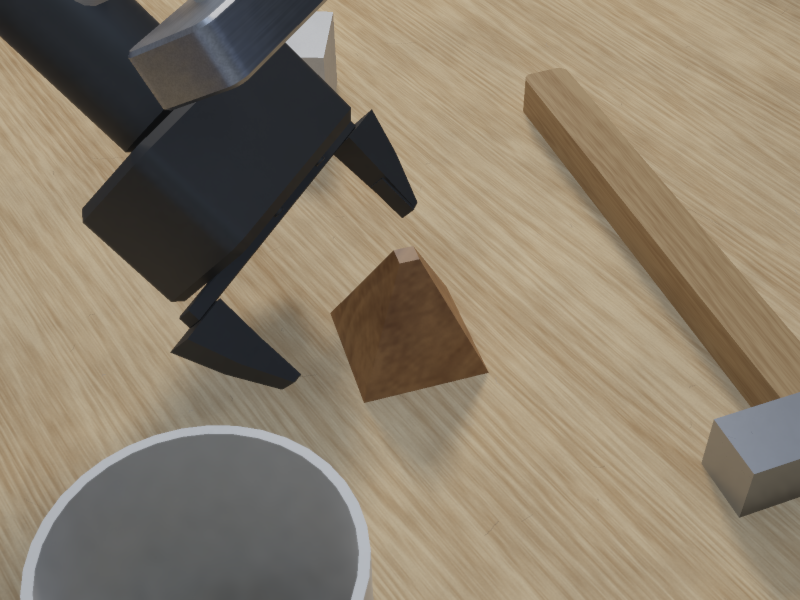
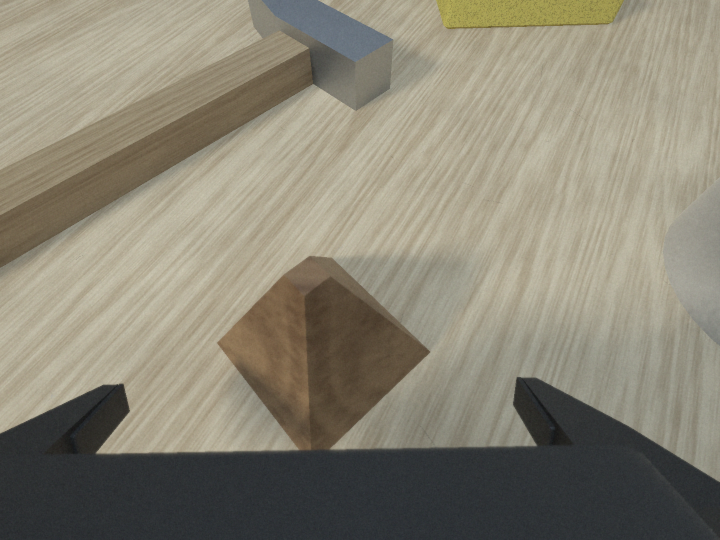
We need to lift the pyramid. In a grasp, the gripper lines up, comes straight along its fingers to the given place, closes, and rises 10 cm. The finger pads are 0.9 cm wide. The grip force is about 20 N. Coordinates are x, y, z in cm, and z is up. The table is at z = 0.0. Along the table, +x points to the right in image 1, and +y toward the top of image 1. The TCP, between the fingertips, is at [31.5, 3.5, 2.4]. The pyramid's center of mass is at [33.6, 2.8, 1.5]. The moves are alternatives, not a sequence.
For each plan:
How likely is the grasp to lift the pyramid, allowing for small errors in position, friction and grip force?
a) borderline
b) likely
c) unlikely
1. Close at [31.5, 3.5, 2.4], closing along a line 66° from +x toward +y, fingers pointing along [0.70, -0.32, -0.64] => c
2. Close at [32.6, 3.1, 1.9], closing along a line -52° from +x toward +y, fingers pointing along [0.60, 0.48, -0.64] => a
